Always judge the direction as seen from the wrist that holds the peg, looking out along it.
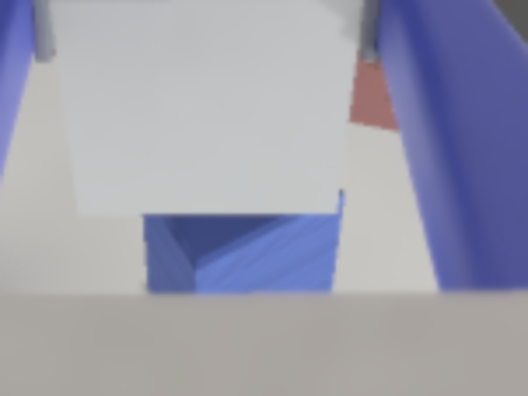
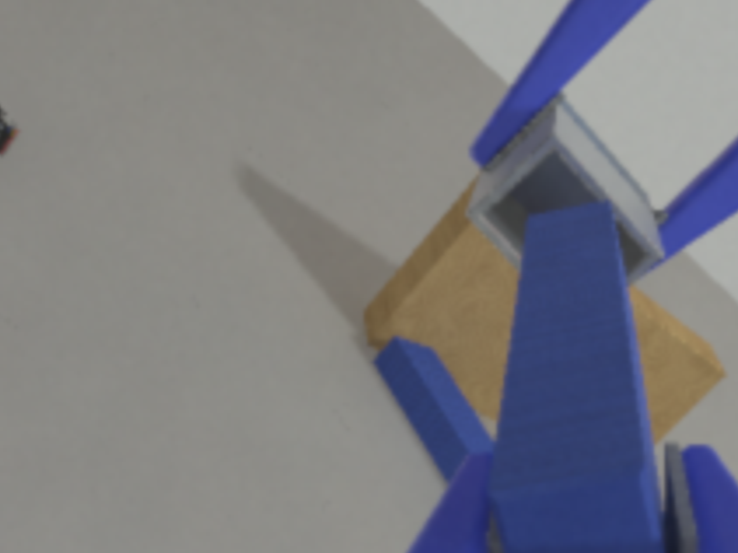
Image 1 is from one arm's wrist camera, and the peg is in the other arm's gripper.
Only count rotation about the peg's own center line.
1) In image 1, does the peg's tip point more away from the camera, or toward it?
Toward

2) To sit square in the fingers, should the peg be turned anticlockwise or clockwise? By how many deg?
10° clockwise
